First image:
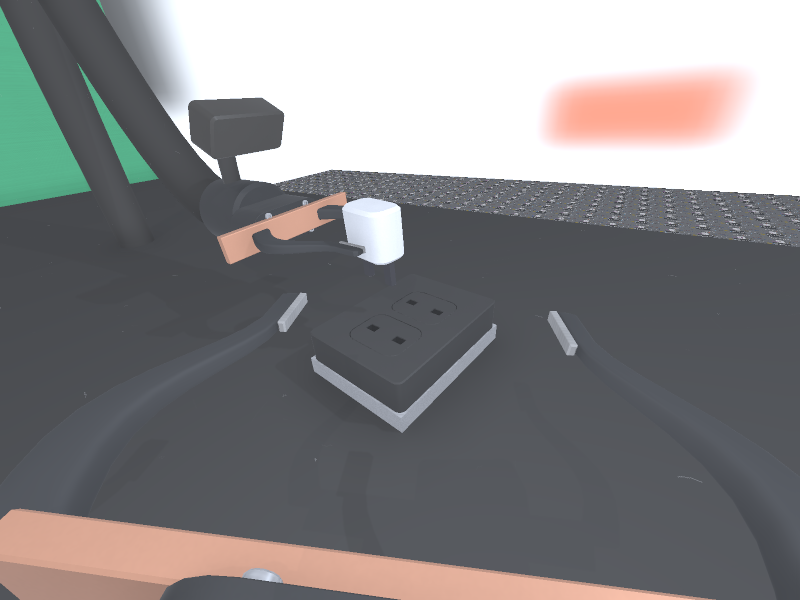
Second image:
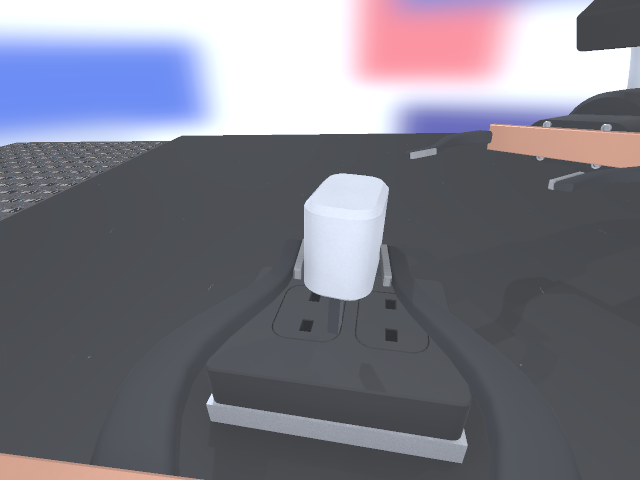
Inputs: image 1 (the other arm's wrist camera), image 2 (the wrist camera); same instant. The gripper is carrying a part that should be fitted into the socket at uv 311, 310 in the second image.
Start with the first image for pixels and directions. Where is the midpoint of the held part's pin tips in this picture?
(380, 279)

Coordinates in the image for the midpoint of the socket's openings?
(423, 306)

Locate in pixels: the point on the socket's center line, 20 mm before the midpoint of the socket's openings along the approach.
(423, 281)

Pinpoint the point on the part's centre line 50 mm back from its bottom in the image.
(370, 206)

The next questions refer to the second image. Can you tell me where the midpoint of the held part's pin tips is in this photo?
(340, 309)

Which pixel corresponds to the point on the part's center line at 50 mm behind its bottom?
(349, 191)

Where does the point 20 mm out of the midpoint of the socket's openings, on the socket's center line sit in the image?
(309, 277)

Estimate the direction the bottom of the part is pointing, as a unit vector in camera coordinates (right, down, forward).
[-0.03, 0.88, 0.48]

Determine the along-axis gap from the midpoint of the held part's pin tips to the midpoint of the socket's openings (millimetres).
21.9 mm

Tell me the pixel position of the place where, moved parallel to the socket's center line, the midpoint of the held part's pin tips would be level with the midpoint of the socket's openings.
(340, 349)

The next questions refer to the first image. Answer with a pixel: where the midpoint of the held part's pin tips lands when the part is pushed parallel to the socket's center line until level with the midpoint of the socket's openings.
(382, 307)

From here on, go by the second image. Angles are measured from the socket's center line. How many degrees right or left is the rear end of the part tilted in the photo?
3° right.

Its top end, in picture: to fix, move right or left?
left

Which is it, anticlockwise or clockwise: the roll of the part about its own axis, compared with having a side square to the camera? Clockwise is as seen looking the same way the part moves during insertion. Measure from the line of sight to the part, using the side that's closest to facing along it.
Clockwise

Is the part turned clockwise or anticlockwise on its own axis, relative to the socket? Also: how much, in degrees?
Clockwise, 6°

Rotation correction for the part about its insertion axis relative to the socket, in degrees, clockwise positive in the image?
-6

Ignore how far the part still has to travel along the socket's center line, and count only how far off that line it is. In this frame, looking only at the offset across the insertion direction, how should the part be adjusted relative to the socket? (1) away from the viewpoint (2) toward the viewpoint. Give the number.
1

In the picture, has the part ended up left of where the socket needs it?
No

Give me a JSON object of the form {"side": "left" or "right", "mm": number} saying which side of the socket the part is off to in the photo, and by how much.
{"side": "right", "mm": 13.3}

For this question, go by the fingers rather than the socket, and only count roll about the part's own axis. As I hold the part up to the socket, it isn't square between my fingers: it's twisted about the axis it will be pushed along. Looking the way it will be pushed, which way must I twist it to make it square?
Counterclockwise

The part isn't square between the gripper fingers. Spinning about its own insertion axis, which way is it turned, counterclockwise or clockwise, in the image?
clockwise
